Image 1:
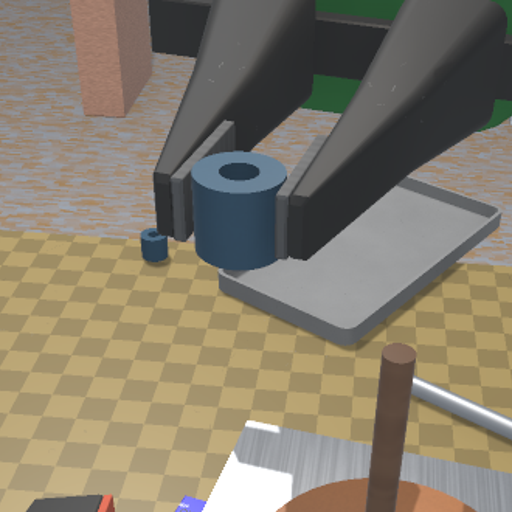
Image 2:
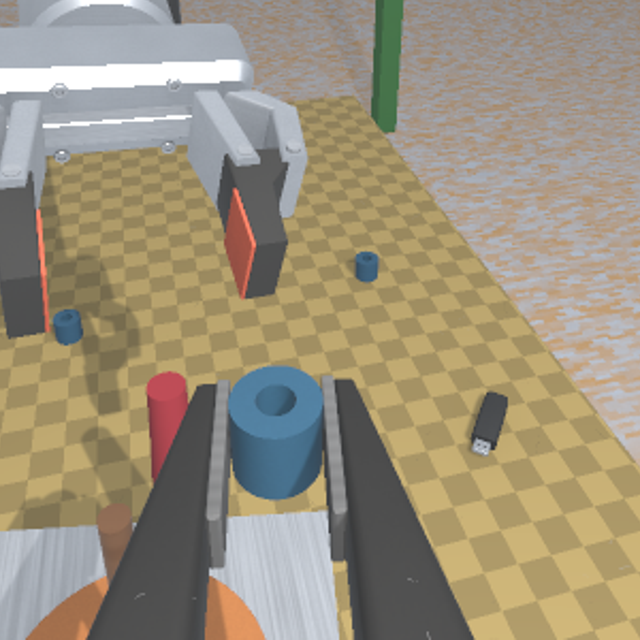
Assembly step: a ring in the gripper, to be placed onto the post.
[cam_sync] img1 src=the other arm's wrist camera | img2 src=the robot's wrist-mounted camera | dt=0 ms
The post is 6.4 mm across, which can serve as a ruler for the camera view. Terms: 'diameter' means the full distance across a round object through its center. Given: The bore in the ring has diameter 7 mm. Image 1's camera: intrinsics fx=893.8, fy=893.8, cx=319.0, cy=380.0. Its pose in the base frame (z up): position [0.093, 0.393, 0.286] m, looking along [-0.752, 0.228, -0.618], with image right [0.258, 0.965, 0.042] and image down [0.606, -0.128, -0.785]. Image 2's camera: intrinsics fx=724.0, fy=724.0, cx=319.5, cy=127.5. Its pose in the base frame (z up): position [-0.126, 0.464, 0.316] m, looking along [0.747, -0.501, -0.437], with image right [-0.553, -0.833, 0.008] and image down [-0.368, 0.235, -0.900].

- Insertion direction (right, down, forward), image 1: [-0.04, 0.78, 0.62]
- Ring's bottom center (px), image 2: (277, 460)
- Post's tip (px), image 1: (399, 353)
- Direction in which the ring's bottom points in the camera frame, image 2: [-0.01, 0.90, 0.44]
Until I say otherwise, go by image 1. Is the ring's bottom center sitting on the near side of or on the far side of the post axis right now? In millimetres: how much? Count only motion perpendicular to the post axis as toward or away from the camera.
Far side, 9 mm
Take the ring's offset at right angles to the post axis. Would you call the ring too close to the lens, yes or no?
No
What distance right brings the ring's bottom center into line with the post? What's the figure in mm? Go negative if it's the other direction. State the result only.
30
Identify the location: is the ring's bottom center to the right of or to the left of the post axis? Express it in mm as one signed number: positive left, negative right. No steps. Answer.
30
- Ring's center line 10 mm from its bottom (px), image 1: (239, 197)
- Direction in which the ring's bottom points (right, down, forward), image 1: [-0.04, 0.78, 0.62]
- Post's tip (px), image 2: (113, 518)
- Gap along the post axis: 15 mm
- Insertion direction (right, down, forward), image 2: [-0.01, 0.90, 0.44]
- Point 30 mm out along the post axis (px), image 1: (417, 204)
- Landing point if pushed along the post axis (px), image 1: (241, 318)
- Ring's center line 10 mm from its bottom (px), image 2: (276, 420)
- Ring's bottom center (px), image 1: (240, 248)
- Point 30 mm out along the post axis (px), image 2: (93, 401)
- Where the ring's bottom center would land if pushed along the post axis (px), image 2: (278, 516)
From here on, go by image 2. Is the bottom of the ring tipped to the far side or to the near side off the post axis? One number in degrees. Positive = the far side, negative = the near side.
0
